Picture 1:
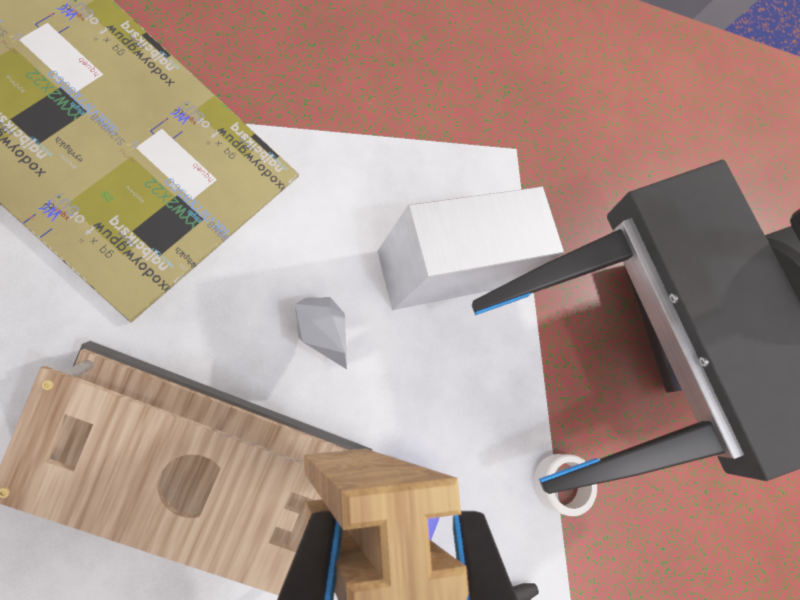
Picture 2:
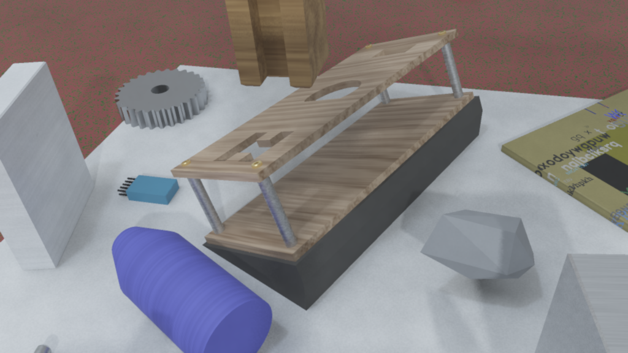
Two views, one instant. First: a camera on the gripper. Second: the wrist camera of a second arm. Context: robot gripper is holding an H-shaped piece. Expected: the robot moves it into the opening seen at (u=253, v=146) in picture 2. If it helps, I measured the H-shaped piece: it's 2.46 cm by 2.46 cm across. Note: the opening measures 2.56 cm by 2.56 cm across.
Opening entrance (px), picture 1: x=306, y=526
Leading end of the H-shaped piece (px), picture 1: x=336, y=483
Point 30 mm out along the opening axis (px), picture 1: x=302, y=567
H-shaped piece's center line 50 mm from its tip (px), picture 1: x=357, y=503
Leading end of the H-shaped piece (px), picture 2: x=286, y=72
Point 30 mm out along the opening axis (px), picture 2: x=223, y=78
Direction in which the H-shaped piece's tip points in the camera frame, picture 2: [0.09, 0.80, 0.59]
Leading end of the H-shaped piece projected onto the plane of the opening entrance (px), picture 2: x=314, y=144
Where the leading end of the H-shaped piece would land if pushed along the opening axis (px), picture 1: x=336, y=455
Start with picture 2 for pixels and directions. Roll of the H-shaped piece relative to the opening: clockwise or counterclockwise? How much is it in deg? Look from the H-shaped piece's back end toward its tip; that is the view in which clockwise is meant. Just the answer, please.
Counterclockwise, 25°
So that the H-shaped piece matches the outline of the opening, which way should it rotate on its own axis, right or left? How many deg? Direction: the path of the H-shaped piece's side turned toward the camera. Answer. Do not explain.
Left, 25°
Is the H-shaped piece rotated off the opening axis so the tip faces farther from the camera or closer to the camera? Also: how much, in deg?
Farther, 16°
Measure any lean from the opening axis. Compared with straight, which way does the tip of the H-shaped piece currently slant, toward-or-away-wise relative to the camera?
Away from the camera
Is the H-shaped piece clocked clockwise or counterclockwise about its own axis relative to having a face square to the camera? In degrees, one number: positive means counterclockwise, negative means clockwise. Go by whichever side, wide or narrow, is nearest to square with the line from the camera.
-20
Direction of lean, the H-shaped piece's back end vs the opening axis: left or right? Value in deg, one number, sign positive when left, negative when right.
-12
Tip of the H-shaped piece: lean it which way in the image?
Right
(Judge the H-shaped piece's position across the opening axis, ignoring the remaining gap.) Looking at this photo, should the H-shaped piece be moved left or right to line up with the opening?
It should be moved left.
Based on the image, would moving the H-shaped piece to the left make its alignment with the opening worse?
No
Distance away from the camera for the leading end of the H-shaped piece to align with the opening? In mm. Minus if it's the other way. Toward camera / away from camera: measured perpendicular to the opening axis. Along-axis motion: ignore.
28
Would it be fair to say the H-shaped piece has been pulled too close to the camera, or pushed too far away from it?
pulled
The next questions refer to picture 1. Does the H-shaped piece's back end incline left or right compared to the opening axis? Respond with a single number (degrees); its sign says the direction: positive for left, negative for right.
-6
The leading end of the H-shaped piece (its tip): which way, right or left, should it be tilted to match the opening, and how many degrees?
Right, 6°
